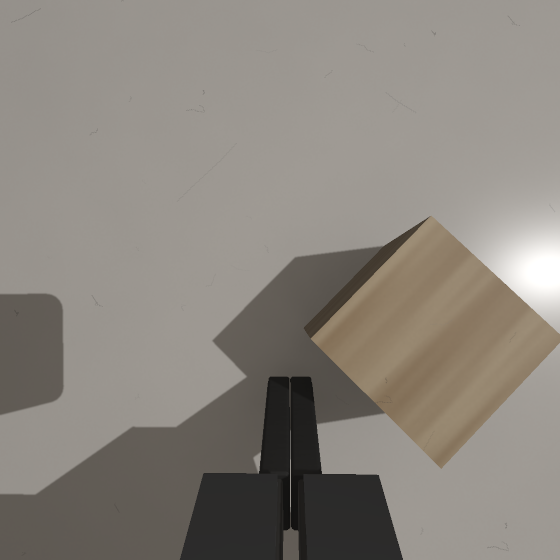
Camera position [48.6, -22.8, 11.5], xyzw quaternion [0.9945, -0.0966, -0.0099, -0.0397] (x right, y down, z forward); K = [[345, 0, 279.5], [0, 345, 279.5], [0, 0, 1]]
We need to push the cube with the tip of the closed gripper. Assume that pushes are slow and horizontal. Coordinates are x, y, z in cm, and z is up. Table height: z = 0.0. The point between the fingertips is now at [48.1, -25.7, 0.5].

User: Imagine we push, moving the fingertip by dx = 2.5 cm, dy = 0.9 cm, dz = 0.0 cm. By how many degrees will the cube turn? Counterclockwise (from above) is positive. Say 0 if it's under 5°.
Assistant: 0

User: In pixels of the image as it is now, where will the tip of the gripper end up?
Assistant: [364, 353]

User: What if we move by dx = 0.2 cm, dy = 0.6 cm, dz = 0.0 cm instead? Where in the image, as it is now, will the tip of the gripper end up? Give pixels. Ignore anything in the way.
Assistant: [291, 379]

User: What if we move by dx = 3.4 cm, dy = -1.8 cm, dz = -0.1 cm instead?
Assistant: [410, 436]

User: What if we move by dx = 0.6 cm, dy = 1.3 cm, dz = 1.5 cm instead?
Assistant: [301, 359]

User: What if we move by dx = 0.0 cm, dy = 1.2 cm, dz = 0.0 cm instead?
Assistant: [282, 361]
